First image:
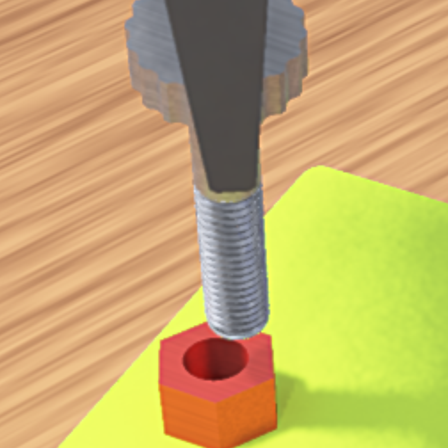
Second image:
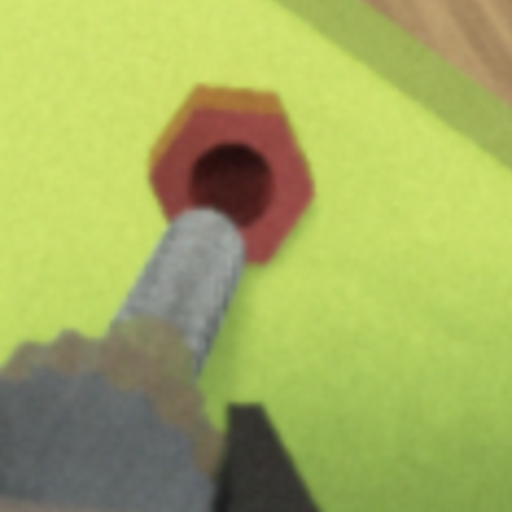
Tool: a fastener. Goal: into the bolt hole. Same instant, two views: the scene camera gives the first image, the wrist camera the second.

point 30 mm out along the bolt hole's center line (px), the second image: (240, 307)
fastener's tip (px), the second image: (203, 252)
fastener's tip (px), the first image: (237, 316)
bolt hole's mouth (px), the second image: (231, 186)
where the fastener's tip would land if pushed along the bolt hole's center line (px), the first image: (242, 370)
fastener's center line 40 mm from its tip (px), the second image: (98, 461)
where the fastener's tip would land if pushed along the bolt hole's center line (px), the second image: (202, 219)
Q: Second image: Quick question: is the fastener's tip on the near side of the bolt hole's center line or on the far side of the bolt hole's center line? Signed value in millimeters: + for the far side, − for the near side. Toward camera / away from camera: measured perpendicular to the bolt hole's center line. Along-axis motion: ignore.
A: 3.0
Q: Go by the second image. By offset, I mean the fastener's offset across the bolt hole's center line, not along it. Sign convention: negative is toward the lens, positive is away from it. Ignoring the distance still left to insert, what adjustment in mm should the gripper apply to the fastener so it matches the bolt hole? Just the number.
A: -3.0
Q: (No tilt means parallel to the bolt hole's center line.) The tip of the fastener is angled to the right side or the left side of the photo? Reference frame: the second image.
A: It is angled to the right side.
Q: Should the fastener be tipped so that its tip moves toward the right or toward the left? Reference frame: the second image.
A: Its tip should move toward the left.
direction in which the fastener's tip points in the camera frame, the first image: [-0.08, 0.59, 0.80]
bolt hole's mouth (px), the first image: (215, 358)
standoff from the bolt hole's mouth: 8.9 mm
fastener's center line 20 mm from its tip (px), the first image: (229, 207)
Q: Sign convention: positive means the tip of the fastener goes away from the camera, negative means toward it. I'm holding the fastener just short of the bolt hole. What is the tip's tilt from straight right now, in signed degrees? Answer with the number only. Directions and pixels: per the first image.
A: 10
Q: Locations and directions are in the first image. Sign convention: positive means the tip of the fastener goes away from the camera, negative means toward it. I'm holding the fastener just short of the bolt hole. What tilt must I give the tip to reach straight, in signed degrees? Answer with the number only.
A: -10
